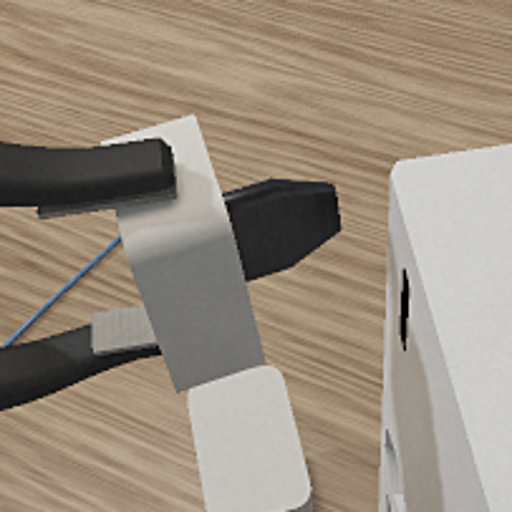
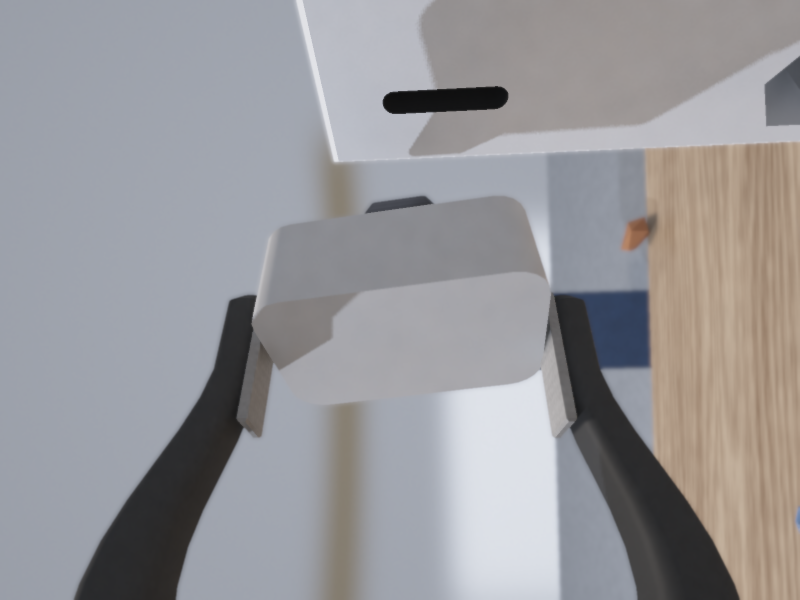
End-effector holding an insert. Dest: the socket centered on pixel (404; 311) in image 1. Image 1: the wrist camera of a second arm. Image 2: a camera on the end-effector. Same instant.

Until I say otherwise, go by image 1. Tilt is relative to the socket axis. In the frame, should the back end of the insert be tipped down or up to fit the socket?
up
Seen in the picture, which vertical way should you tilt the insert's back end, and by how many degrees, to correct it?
Up, 9°
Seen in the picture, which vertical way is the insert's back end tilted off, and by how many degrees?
Down, 9°
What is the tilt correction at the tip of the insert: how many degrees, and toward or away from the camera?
2° toward the camera
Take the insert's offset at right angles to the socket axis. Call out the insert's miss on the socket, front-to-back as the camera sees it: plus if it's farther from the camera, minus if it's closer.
+2 mm
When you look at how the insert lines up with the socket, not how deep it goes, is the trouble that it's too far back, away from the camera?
Yes
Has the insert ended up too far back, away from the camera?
Yes
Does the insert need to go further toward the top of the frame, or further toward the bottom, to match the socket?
Further toward the bottom
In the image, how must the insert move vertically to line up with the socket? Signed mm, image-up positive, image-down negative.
-27 mm
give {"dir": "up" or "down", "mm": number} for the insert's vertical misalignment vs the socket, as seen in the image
{"dir": "up", "mm": 27}
